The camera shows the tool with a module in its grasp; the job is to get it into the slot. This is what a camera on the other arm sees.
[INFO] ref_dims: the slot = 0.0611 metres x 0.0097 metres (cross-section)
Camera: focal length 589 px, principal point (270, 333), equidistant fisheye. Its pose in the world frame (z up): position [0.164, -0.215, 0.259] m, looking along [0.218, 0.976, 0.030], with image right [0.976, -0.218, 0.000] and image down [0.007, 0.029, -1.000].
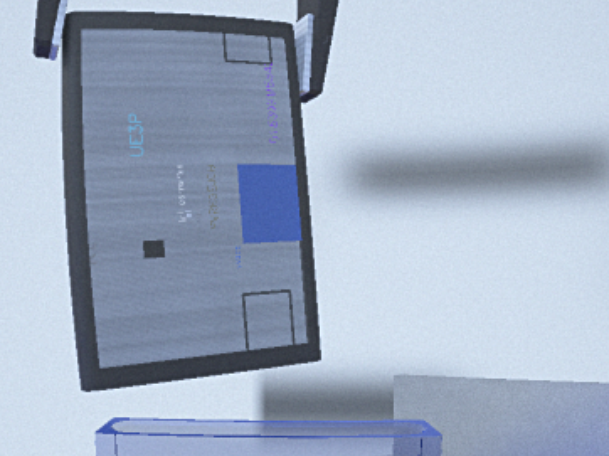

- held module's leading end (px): (206, 373)
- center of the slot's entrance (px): (268, 428)
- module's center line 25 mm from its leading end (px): (197, 269)
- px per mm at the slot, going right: 5.1
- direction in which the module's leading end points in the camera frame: [0.08, 0.99, 0.09]
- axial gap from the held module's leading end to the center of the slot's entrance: 7.0 mm
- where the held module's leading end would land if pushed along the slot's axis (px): (206, 402)
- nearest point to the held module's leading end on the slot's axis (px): (268, 393)
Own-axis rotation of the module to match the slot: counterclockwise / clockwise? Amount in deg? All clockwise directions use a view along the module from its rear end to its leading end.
23° clockwise
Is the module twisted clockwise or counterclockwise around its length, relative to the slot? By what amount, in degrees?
23° counterclockwise
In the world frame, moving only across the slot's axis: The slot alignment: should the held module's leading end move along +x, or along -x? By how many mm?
9.0 mm +x
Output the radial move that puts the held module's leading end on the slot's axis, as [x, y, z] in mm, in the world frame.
[9.0, -29.0, -2.7]
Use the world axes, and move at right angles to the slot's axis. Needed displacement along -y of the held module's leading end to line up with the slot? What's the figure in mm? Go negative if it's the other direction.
29.0
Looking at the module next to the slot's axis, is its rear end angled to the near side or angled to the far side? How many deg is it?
1° to the near side
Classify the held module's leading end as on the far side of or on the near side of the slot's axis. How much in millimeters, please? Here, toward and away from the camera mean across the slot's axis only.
27.4 mm to the far side
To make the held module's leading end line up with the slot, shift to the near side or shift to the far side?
near side
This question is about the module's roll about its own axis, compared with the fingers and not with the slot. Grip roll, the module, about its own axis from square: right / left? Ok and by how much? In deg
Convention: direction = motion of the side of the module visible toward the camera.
2° left
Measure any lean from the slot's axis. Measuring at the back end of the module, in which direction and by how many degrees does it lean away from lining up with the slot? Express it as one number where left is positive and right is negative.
+5°
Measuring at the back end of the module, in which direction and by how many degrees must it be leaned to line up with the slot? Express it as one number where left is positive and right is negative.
-5°
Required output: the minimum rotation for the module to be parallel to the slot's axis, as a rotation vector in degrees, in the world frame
[0, 5, 0]
